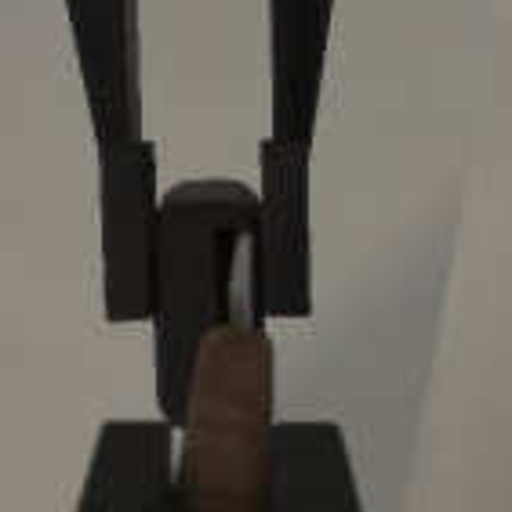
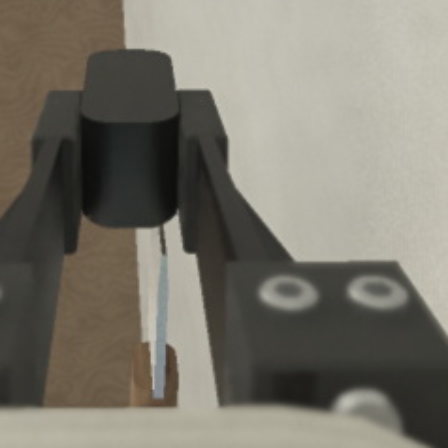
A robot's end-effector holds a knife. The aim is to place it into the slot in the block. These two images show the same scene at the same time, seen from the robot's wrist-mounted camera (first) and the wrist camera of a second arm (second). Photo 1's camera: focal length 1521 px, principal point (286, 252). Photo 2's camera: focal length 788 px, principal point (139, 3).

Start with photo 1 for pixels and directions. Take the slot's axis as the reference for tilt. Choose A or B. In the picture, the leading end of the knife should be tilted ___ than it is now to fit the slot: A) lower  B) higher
A
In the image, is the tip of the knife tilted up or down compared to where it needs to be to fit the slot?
up
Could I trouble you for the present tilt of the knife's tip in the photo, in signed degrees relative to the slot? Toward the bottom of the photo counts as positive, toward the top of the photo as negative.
-3°
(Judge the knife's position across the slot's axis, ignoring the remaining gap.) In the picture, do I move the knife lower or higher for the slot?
Move it lower in the picture.
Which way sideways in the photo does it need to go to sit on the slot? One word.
left
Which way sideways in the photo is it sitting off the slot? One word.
right
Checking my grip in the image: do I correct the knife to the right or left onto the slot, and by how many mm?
Left, 3 mm
